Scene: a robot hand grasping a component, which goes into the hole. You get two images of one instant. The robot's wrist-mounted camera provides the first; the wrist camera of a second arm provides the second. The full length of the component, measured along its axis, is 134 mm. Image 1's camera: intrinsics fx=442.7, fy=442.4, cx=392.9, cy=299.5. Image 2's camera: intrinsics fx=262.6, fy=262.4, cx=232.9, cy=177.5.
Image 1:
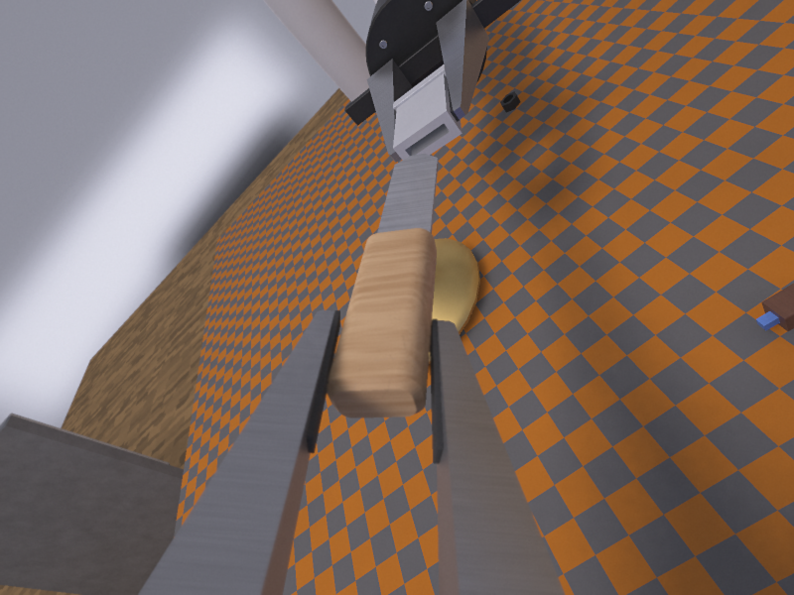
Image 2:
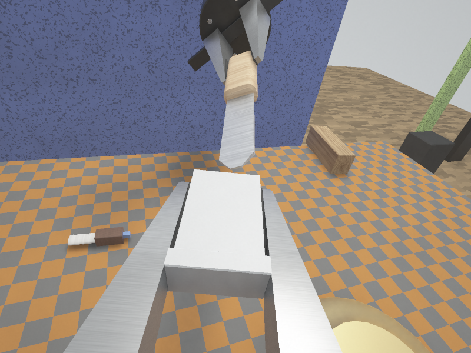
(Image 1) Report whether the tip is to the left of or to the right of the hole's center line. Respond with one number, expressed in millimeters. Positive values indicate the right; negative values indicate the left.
-4.2
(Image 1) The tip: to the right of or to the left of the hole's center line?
left
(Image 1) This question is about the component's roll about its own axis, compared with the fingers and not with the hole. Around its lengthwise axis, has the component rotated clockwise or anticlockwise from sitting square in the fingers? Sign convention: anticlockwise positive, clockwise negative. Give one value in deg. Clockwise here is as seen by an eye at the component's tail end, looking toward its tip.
17
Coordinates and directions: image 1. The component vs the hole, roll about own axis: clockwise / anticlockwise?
clockwise
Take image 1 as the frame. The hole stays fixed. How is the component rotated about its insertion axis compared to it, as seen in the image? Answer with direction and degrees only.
clockwise 25 degrees
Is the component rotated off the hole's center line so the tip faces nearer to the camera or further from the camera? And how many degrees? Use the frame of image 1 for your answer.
further, 5°
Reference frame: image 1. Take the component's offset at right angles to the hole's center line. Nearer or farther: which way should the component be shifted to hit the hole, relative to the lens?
Nearer
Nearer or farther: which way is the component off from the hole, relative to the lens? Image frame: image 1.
Farther
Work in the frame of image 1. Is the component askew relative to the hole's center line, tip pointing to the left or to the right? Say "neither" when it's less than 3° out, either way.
right
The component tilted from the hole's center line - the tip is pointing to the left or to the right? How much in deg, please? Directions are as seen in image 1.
right, 4°
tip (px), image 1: [417, 155]
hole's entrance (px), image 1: [426, 141]
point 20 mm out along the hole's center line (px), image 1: [427, 163]
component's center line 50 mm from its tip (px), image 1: [407, 213]
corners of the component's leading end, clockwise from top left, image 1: [410, 155], [424, 153], [424, 155], [411, 157]
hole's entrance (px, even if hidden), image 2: [226, 183]
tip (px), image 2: [235, 168]
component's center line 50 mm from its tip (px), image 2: [239, 114]
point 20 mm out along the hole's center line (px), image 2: [228, 158]
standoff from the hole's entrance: 10.8 mm
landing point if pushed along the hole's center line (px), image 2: [235, 181]
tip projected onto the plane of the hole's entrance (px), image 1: [417, 143]
